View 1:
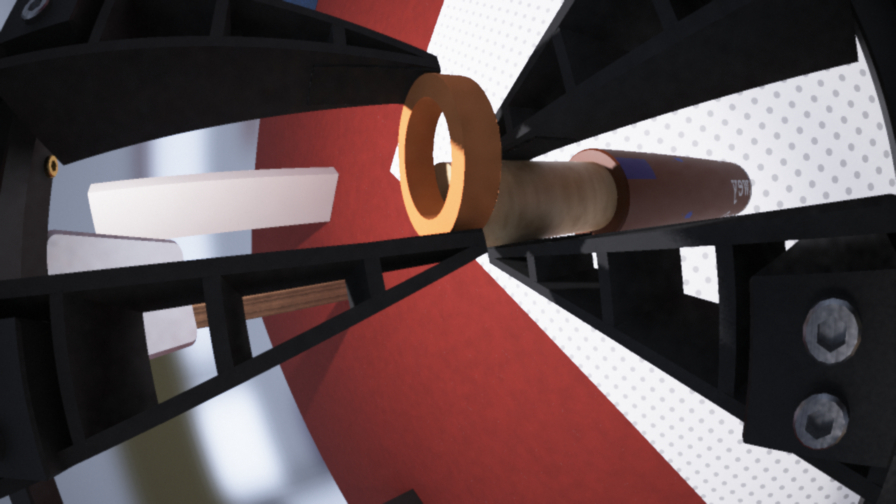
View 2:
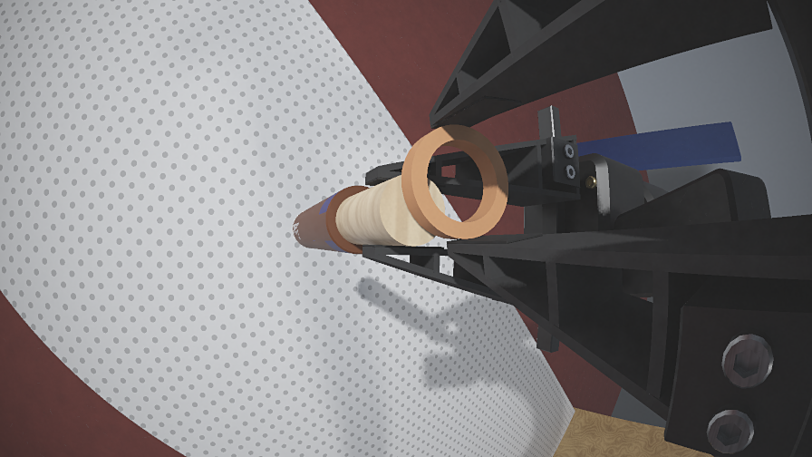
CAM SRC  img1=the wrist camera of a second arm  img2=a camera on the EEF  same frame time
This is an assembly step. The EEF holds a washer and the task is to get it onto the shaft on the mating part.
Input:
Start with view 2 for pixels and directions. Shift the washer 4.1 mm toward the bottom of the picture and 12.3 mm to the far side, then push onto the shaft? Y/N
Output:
No. That move goes the wrong way. Move the washer 4.1 mm toward the bottom of the picture and 12.3 mm to the near side. Then slide it straight on.

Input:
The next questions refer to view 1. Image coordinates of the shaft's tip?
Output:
(442, 207)

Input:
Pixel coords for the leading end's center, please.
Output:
(457, 157)

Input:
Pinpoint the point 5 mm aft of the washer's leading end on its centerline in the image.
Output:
(431, 158)

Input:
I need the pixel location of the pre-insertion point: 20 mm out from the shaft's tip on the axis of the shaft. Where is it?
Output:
(345, 217)

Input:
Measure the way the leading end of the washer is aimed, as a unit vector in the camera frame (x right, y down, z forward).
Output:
[0.90, -0.12, 0.41]

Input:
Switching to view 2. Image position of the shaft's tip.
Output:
(413, 209)

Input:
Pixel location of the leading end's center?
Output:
(451, 184)

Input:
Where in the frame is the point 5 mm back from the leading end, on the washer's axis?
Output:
(461, 181)

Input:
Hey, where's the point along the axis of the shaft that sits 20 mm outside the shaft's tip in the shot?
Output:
(458, 200)

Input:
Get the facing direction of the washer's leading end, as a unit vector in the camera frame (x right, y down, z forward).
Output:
[-0.40, 0.06, 0.91]

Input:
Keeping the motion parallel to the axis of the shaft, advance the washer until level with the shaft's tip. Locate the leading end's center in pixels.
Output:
(449, 184)

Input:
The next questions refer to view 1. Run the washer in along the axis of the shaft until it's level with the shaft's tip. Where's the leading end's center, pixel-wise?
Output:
(461, 157)
